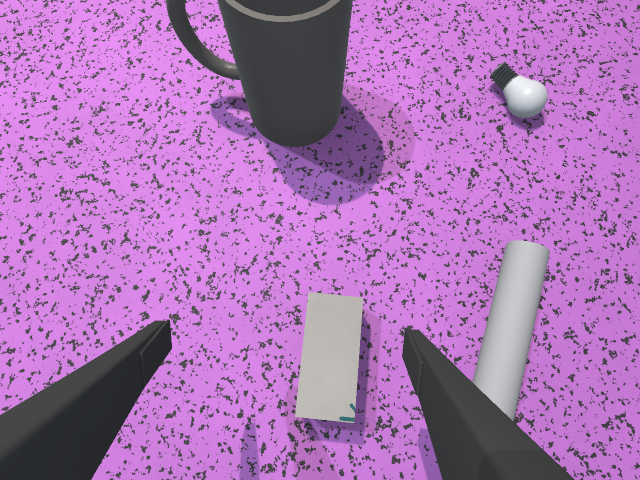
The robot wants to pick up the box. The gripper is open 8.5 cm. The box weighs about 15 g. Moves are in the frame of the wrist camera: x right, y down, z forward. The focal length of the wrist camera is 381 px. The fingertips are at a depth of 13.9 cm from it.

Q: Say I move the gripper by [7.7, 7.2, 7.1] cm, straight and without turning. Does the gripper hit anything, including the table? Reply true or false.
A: true
